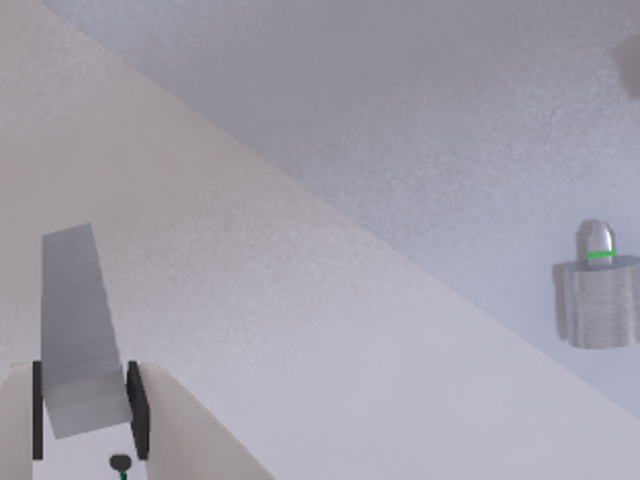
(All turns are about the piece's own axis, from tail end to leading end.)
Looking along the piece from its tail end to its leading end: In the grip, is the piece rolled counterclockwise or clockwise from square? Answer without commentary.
Counterclockwise
